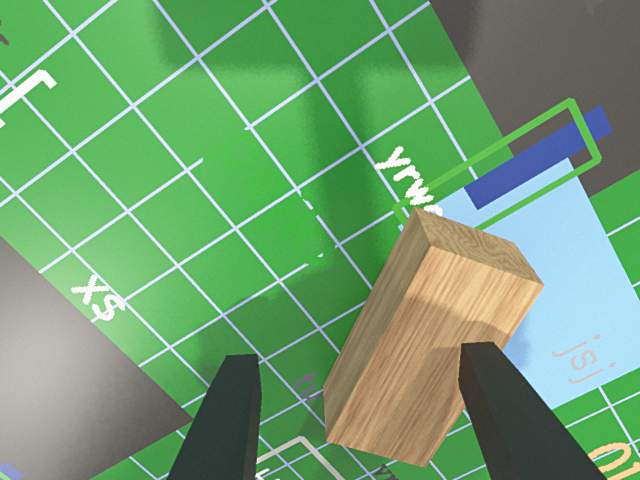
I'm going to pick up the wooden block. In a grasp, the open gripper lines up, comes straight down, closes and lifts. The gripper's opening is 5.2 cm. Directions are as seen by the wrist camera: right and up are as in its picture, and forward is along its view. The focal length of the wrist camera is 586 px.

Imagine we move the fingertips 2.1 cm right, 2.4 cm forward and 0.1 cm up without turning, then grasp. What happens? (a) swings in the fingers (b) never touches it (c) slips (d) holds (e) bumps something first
d

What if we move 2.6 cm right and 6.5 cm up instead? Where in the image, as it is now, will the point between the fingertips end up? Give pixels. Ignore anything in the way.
(459, 117)

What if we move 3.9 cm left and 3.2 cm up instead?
(208, 243)

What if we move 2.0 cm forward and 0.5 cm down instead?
(355, 370)
